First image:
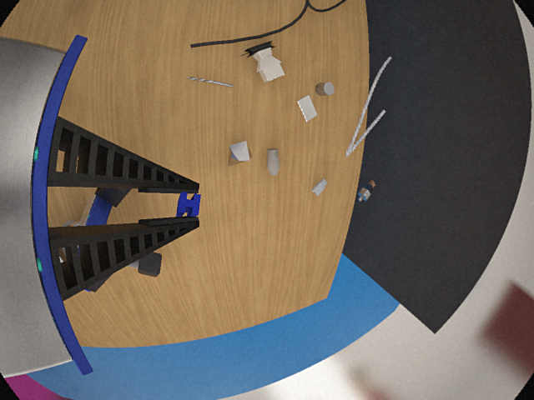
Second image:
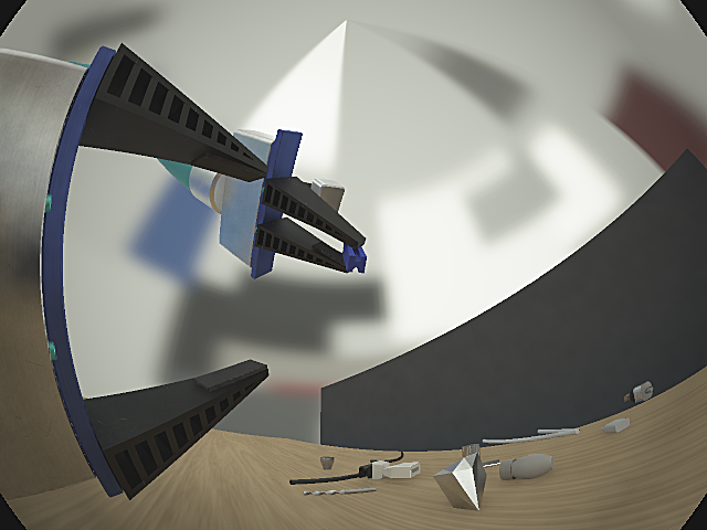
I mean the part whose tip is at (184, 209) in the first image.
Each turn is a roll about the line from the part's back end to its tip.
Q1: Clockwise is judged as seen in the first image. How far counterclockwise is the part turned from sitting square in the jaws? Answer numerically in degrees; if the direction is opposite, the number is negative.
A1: -9

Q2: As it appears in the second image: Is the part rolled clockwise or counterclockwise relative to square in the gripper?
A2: counterclockwise

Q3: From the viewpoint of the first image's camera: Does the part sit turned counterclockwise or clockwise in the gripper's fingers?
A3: clockwise

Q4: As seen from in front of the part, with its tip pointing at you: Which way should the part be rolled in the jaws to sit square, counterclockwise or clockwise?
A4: clockwise

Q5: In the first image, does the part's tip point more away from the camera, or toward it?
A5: away
